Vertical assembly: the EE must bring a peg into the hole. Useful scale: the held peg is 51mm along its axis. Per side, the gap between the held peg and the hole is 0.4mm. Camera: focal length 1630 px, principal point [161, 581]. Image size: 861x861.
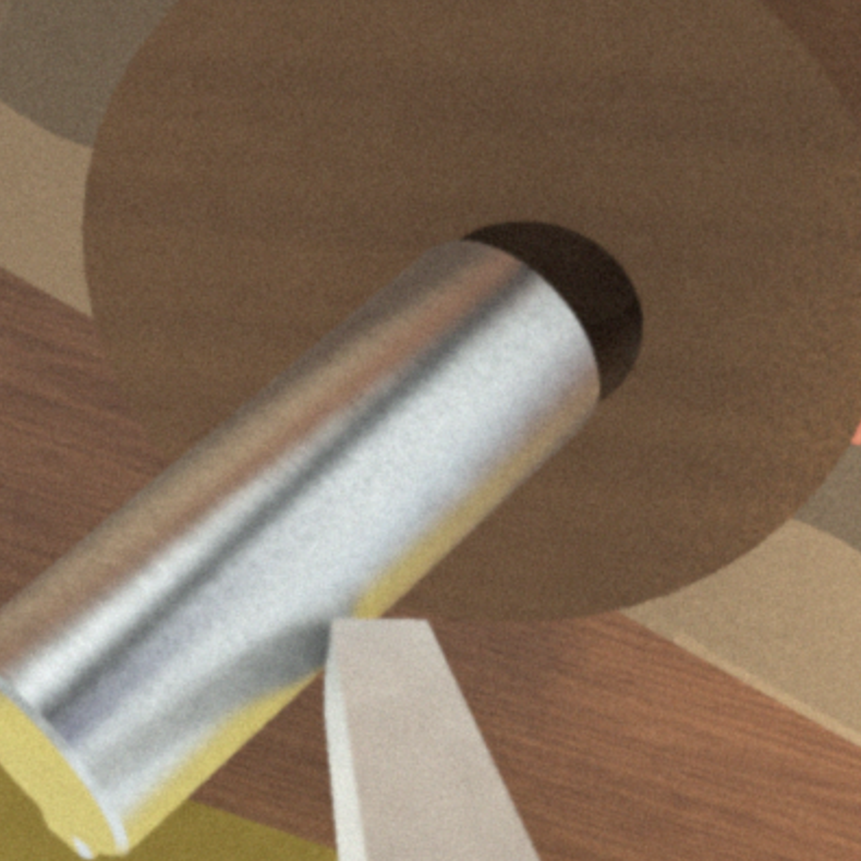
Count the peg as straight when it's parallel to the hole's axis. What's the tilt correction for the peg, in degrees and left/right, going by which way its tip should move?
24° left

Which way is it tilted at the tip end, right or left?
right

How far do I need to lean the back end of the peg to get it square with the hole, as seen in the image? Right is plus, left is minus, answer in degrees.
24°

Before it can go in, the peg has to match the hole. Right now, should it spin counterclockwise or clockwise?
counterclockwise

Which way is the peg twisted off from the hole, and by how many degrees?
Clockwise, 3°

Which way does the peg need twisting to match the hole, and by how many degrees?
Counterclockwise, 3°

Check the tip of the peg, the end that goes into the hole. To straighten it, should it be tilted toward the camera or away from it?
Away from it

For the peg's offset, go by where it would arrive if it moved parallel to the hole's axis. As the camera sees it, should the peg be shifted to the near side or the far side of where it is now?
the far side

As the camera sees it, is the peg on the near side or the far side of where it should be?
the near side
